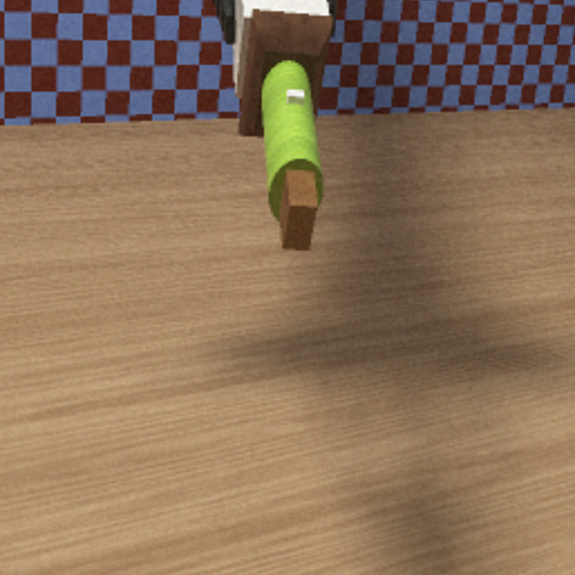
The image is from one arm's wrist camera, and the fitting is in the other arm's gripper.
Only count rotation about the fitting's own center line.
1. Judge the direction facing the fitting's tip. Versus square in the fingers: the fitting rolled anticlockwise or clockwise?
clockwise
